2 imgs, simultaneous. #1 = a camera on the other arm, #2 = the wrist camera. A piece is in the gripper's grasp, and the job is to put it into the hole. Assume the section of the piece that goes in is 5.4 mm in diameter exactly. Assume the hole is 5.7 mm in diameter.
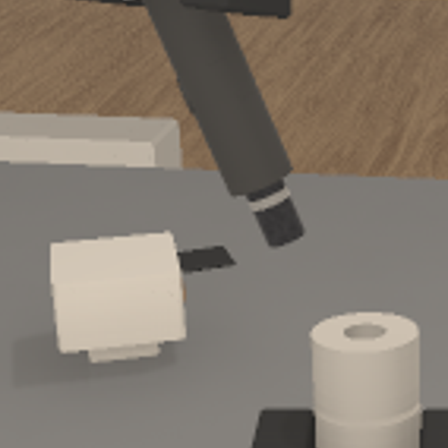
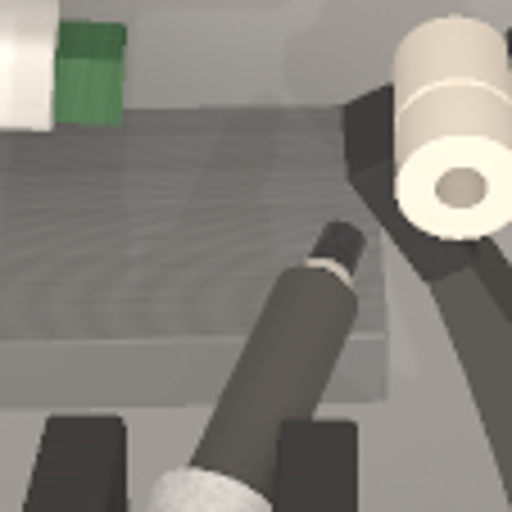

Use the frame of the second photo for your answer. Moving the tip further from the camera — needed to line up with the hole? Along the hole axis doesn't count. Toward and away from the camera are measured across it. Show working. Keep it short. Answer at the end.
The second photo: tip at x=343, y=238, hole at x=461, y=187
The first photo: tip at x=287, y=239, hole at x=364, y=331
Let g be the gap along the axis, d the offset away from the second photo's camera, and s the offset to the right in the second photo
s ≈ -12.6 mm
In the second photo it looks 4.4 mm out along the axis: 0.61 g + 0.79 d + 0.03 s = 4.4
In the first photo it looks 12.7 mm out along the axis: 0.93 g - 0.31 d - 0.19 s = 12.7
Solving: g = 10.4 mm, d = -2.0 mm
Final answer: yes
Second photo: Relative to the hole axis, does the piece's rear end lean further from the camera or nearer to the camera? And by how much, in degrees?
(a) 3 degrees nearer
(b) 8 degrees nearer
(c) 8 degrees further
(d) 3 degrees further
c
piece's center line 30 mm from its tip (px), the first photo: x=194, y=28
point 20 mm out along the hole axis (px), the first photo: x=359, y=184
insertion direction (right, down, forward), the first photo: [0.01, 0.94, 0.33]
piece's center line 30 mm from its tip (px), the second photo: x=242, y=460
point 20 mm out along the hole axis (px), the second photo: x=469, y=308
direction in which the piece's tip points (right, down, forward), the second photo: [0.31, -0.70, 0.65]
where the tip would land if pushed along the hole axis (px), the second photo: x=343, y=177
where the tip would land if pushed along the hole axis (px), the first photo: x=291, y=312
